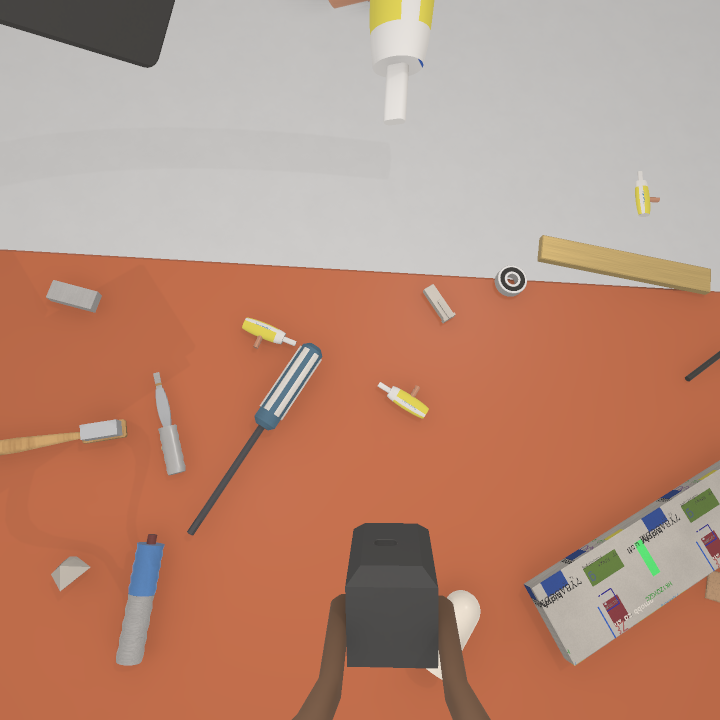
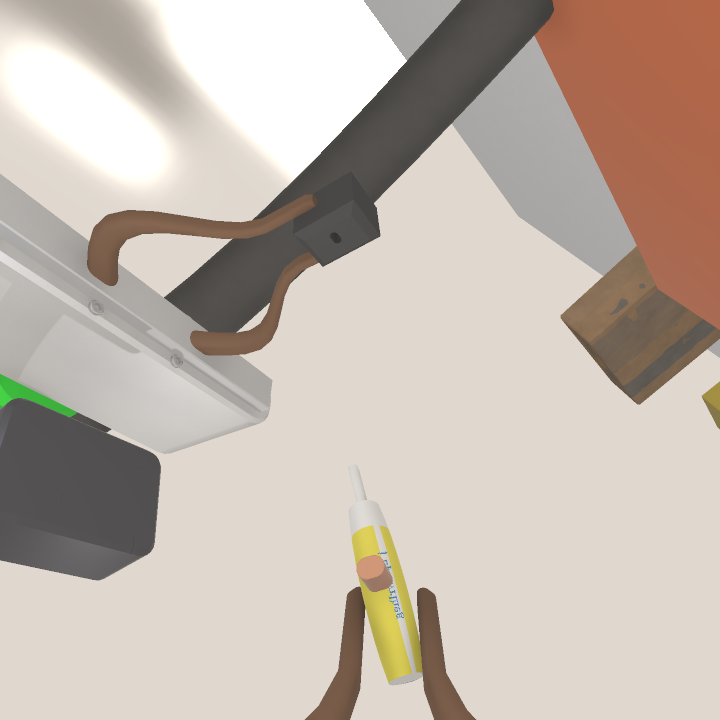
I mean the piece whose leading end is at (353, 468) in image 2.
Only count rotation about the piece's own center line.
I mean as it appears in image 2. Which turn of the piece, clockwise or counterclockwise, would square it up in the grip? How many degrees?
clockwise, 9°
